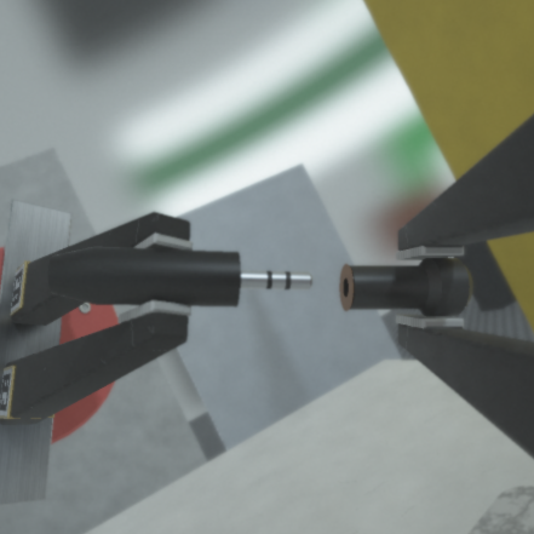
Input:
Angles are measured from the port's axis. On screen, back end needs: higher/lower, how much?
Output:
Lower, 2°

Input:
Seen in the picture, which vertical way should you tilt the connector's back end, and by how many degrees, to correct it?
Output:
Down, 2°

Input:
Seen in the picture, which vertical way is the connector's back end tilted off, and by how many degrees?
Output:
Up, 2°

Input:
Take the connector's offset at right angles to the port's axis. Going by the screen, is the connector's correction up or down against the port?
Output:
The correction is down on the screen.

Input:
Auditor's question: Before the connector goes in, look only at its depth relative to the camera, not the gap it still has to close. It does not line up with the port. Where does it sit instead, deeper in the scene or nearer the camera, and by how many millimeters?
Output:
Nearer the camera, 4 mm

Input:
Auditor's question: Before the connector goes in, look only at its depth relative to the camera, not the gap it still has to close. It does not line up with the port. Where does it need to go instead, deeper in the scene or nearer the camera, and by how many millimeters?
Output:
Deeper in the scene, 4 mm

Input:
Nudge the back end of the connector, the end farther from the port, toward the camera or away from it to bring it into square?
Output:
Away from it

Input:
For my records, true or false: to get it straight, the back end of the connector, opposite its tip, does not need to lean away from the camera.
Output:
False
